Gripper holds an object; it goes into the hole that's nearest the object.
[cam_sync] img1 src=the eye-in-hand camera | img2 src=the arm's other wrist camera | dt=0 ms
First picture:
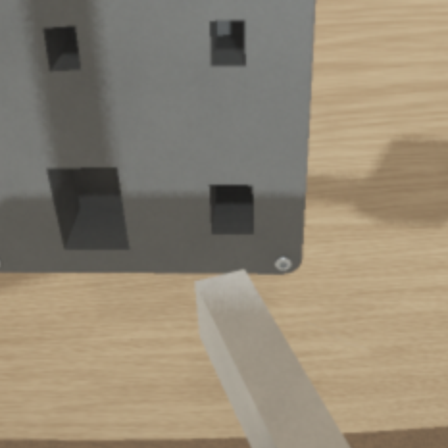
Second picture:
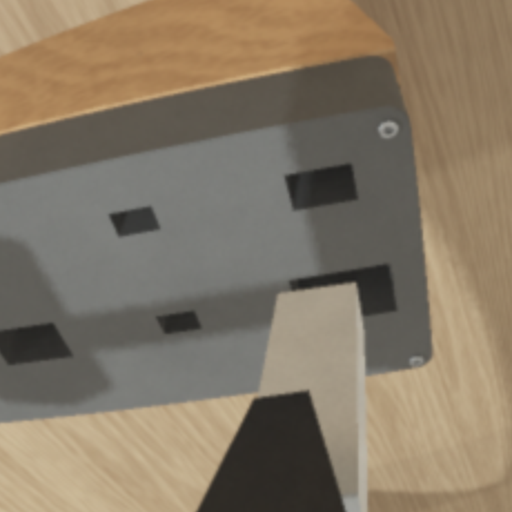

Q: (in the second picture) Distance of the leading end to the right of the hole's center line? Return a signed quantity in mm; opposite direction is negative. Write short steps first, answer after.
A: Leading end at (321,312), hole at (321,187)
Gap along the axis ≈ 39.6 mm
Pushed straight in, it lands at (308,190)
Its miss has a component of 13.3 px to the left
Scale that way ≈ 4.12 px/mm
Offset = 13.3 / 4.12 = 3.2 mm
=> -3.2
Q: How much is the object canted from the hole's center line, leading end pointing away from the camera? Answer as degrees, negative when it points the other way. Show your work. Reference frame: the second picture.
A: If it were straight, the object would be seen about 48° from end-on
It's seen about 27° from end-on
Its tail end leans 48 - 27 = 21° nearer to the camera, so its leading end points further from the camera
=> 21
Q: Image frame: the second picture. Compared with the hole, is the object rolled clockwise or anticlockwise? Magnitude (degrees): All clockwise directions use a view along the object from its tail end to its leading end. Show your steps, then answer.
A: Across its leading end, its midline runs from (283,317) to (359,307)
Matched to the hole, that would run from (283,317) to (359,307)
So it's rolled about 0°
=> 0°
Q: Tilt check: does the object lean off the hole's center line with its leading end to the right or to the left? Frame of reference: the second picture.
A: Right
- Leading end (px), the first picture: (221,303)
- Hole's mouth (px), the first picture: (231,210)
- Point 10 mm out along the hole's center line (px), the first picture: (229,233)
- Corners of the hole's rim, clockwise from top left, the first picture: (209,184), (253,185), (253,234), (211,234)
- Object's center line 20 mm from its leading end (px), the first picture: (253,365)
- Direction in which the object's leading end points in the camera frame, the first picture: [-0.38, -0.61, 0.70]
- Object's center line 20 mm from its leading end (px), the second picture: (317,362)
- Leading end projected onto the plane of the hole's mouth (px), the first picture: (230,200)
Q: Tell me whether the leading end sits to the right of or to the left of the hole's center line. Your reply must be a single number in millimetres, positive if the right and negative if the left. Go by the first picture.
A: -0.6
